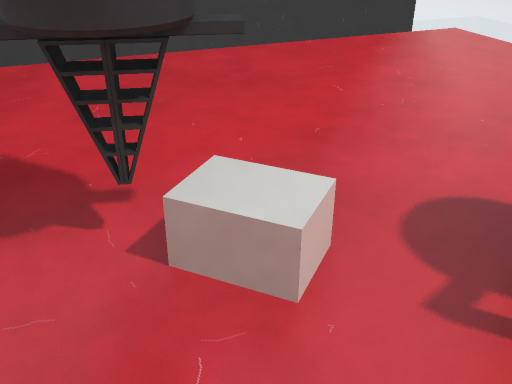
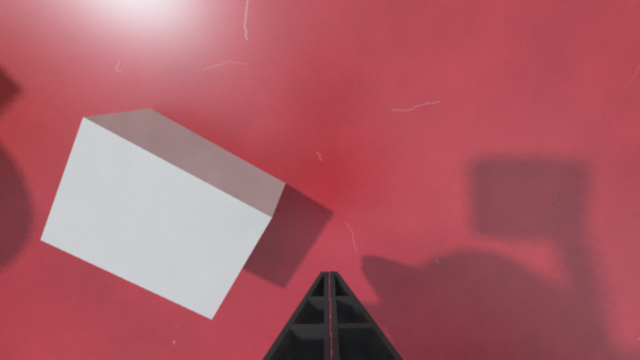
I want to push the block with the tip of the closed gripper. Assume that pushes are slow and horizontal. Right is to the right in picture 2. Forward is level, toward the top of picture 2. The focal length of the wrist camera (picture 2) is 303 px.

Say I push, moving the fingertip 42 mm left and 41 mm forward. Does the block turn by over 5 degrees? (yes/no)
yes

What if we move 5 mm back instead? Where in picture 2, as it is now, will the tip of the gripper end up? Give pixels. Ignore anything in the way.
(329, 293)

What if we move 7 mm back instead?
(330, 298)

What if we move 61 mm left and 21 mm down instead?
(187, 250)

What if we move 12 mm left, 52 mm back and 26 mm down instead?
(303, 337)
